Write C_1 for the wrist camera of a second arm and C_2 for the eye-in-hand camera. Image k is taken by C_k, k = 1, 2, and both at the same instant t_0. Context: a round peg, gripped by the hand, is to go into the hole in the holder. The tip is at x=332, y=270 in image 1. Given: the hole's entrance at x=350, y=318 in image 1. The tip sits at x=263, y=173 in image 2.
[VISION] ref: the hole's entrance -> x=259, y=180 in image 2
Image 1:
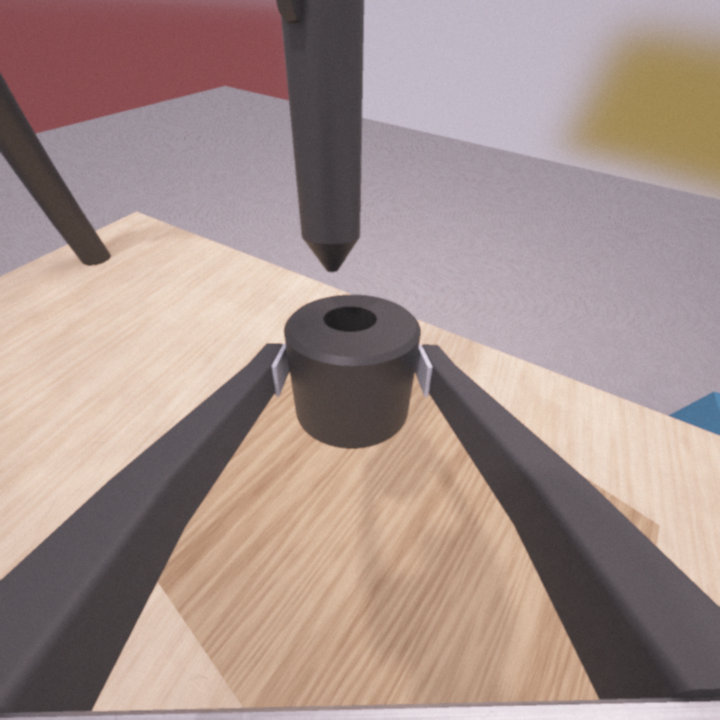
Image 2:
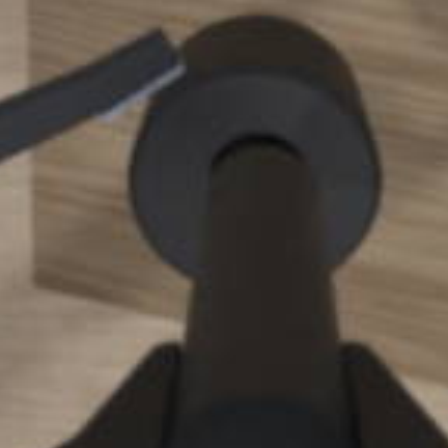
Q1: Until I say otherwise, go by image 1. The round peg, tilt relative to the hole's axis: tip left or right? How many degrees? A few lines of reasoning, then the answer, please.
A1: Tip at x=332, y=270
50 mm back along its center line: x=326, y=108
If it were straight, that would be at x=326, y=108
The difference has a component of 0.2 px left
At about 3.31 px/mm, that's 0.2 / 3.31 = 0.1 mm
Its rear end leans asin(0.1 / 50) = 0° that way
Answer: 0°
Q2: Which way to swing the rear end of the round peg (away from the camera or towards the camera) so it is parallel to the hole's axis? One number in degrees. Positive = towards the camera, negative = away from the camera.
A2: 0
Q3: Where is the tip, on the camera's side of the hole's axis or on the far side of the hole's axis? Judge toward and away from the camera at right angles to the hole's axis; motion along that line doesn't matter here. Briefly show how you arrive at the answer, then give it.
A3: Image 1: tip at x=332, y=270, hole at x=350, y=318
Image 2: tip at x=263, y=173, hole at x=259, y=180
Let g be the gap along the axis, d the offset away from image 1's camera, and s the offset to the right in image 1
s ≈ -7.0 mm
In image 1 it looks 19.0 mm out along the axis: 0.88 g + 0.47 d + 0.01 s = 19.0
In image 2 it looks 0.9 mm across the axis (right is positive): 0.82 d + 0.57 s = 0.9
Solving: g = 18.5 mm, d = 6.0 mm
Answer: Far side
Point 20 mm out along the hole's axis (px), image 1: x=350, y=271
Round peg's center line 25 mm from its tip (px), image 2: x=263, y=227
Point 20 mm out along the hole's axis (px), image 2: x=258, y=218
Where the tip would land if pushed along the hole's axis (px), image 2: x=263, y=141
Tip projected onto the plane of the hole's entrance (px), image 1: x=333, y=311
